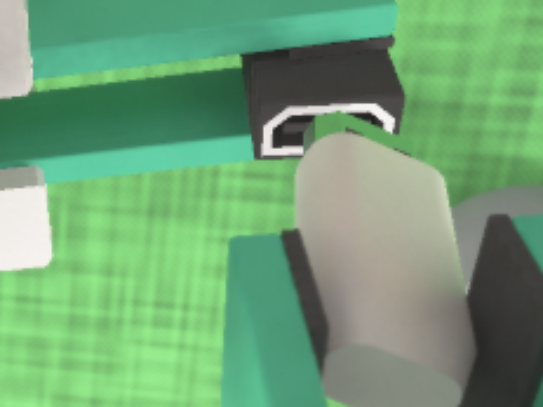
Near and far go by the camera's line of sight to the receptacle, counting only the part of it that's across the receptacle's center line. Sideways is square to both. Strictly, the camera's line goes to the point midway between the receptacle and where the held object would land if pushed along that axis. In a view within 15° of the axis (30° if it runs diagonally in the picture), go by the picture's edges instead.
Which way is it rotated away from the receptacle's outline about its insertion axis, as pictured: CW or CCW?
CW

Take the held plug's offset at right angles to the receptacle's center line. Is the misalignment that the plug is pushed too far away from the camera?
No

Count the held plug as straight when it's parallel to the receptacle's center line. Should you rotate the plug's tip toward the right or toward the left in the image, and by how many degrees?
Toward the left, 6°

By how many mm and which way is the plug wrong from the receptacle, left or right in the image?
3.9 mm right
